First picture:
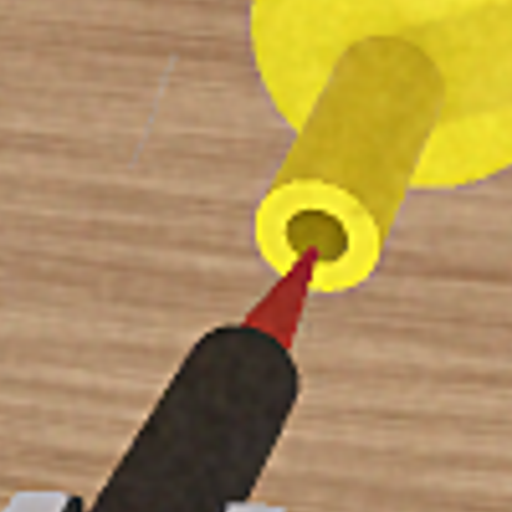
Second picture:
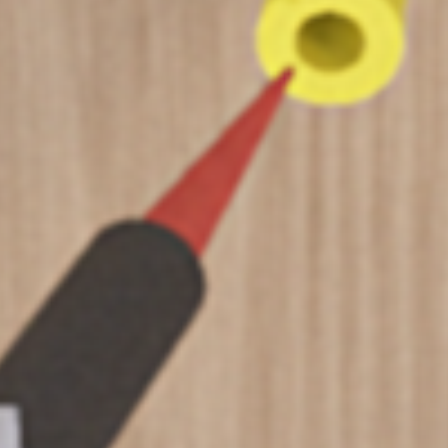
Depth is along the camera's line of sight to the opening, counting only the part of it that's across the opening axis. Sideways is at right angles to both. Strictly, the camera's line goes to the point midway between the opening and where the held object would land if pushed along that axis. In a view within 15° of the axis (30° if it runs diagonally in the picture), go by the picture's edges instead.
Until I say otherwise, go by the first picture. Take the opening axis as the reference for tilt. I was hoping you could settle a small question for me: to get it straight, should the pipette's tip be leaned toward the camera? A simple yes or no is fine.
Yes
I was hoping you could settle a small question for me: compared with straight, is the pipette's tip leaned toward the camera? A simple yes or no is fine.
No
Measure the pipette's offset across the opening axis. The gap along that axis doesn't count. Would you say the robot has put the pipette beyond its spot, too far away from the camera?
No
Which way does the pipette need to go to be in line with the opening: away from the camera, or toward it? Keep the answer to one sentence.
It needs to go away from the camera.
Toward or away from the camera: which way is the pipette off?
Toward the camera
